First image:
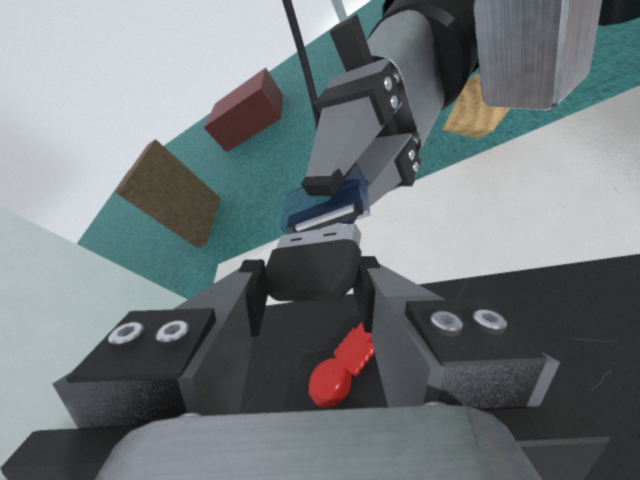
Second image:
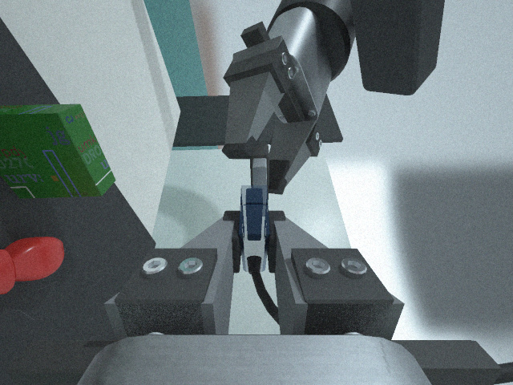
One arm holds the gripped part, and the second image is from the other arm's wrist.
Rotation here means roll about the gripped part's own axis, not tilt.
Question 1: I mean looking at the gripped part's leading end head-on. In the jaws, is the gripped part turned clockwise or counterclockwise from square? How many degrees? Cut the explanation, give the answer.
clockwise, 29.1 degrees
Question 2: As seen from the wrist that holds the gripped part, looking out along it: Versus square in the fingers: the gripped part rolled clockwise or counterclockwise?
counterclockwise
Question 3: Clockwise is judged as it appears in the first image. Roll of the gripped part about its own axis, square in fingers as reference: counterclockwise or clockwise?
counterclockwise
